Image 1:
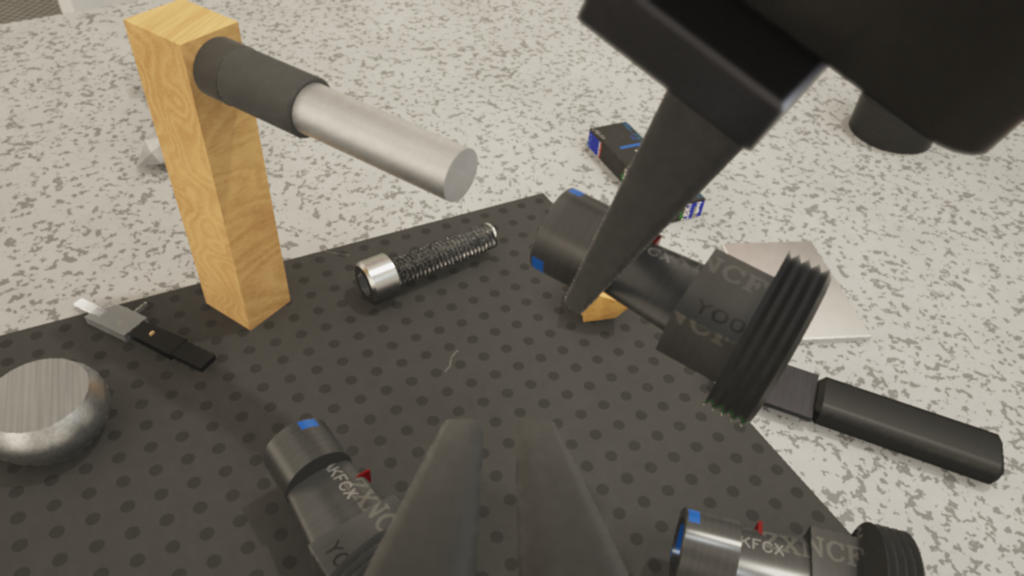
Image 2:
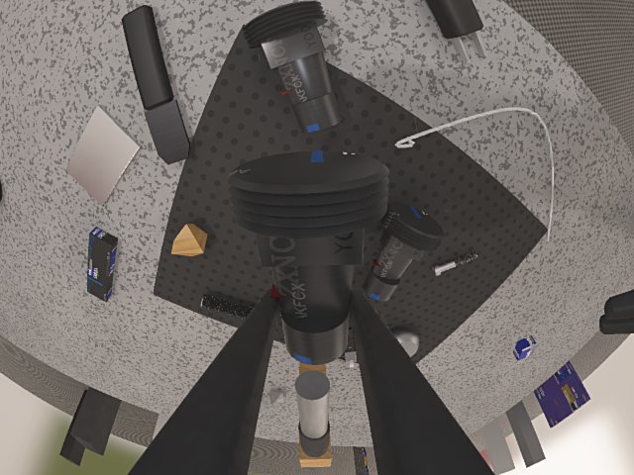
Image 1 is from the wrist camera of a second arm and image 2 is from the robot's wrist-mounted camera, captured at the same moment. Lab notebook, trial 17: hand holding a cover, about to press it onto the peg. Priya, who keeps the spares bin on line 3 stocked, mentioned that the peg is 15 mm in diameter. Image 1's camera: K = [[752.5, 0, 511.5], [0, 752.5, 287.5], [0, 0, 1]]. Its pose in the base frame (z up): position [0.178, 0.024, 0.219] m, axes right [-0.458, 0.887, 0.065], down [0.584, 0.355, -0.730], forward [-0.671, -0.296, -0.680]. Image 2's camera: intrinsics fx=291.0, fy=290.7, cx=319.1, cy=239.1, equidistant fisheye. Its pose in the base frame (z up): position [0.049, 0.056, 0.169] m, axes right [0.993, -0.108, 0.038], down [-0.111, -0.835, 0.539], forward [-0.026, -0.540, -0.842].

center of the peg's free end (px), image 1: (461, 175)
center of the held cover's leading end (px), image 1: (553, 227)
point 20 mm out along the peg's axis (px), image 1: (525, 204)
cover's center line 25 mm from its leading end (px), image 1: (643, 275)
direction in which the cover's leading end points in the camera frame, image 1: [-0.84, -0.47, 0.28]
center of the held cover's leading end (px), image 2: (316, 341)
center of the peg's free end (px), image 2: (312, 384)
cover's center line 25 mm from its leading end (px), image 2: (313, 285)
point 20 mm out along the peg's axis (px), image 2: (311, 359)
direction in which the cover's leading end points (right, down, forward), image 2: [0.03, 0.89, 0.46]
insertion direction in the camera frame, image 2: [0.00, 0.84, 0.54]
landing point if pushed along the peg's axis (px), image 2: (317, 381)
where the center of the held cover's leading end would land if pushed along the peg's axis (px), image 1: (456, 183)
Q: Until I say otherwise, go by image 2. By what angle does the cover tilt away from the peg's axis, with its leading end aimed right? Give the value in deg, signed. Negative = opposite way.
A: 1.6
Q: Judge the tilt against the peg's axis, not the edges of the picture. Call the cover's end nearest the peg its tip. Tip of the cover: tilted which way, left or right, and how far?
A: 1.6° to the right
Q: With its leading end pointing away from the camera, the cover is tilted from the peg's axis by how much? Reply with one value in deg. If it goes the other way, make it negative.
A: -5.3
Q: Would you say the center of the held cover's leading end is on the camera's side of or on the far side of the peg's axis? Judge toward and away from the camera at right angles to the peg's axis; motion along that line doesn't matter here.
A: far side
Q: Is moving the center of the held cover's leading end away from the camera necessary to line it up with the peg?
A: no
